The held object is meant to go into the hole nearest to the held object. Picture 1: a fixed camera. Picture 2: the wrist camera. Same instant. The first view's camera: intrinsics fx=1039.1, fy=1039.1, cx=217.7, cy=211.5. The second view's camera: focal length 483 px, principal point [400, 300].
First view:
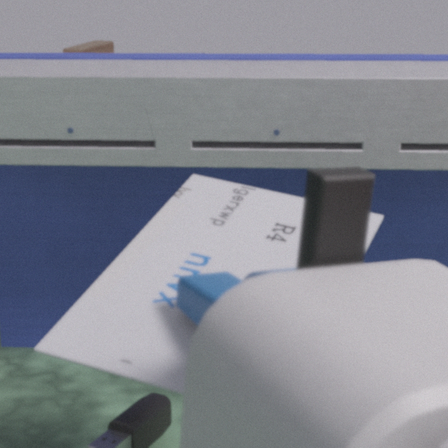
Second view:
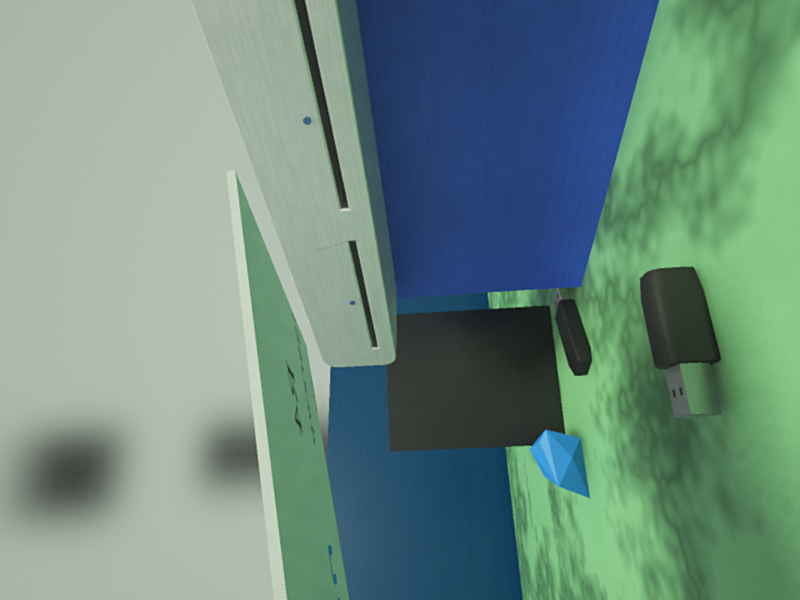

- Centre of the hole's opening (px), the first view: [276, 145]
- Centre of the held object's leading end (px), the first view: [285, 195]
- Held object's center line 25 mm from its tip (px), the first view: [253, 239]
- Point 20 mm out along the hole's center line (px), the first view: [275, 160]
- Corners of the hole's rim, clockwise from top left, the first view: [191, 141], [362, 143], [362, 150], [192, 148]
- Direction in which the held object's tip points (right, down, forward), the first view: [0.37, -0.46, 0.81]
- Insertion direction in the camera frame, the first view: [0.08, -0.28, 0.96]
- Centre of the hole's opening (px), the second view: [325, 118]
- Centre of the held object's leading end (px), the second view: [279, 285]
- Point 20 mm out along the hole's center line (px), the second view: [315, 164]
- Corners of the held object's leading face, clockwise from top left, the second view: [229, 178], [238, 177], [305, 342], [301, 343]
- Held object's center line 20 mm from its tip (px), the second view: [298, 410]
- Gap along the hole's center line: 60.0 mm
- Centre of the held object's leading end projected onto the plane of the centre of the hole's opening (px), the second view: [321, 103]
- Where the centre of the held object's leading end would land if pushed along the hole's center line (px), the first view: [288, 145]
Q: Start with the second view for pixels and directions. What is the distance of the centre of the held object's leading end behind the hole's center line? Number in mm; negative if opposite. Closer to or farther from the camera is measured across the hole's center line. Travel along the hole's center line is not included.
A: -3.5
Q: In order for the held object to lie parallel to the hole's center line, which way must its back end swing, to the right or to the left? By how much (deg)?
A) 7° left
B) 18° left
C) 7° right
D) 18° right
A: B
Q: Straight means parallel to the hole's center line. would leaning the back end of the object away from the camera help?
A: no
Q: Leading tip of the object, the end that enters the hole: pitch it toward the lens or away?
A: Away
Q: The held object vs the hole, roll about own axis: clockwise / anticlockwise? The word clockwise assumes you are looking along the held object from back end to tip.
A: Clockwise
